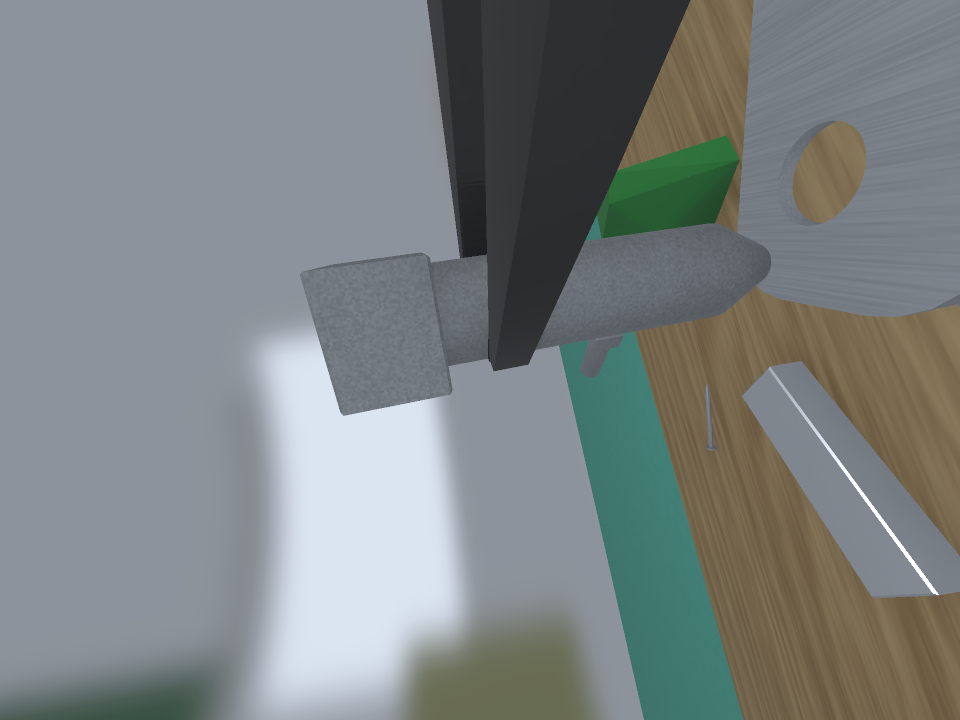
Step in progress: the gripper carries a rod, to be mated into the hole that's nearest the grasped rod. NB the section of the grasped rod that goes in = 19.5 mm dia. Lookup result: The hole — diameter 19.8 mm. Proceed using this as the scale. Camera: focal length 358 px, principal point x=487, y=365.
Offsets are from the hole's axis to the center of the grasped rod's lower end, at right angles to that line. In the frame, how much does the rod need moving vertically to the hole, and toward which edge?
15.7 mm, toward the top edge
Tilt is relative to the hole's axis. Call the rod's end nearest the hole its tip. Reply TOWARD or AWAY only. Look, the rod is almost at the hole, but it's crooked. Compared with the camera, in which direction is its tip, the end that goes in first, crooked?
AWAY
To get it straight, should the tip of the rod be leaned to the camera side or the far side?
Lean it 8.6° to the camera side.
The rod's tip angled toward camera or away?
away
